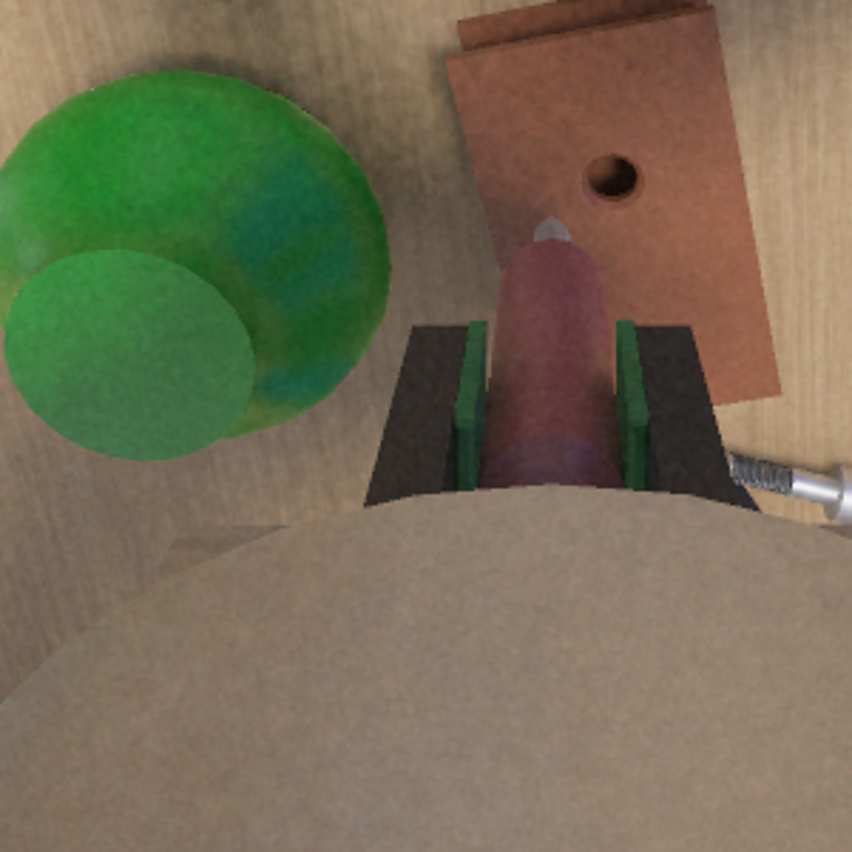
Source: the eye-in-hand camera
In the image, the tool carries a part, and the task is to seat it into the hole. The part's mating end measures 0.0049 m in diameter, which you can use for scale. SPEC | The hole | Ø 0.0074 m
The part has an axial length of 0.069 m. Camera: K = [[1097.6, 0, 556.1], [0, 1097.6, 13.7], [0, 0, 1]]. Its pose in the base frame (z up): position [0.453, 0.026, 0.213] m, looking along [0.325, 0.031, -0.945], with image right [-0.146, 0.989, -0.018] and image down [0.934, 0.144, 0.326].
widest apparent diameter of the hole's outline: 50 px
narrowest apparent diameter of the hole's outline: 45 px
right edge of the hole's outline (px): [638, 182]
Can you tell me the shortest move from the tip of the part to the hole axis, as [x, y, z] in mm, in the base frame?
[-4.4, 8.4, 0.0]
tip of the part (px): [551, 217]
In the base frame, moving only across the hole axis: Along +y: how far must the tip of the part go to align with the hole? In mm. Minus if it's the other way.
8.4
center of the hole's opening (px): [613, 182]
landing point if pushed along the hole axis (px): [552, 200]
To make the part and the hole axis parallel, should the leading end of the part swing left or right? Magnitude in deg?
1° right
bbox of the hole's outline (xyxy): [587, 159, 638, 204]
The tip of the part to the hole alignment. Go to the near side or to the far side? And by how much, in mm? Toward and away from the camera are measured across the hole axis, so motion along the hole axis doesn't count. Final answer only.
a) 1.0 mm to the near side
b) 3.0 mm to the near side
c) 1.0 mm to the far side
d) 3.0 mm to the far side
b
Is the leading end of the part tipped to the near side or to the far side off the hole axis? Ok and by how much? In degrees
9° to the far side
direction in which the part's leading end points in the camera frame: [0.00, -0.18, 0.98]
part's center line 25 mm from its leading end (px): [551, 292]
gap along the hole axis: 5.0 mm
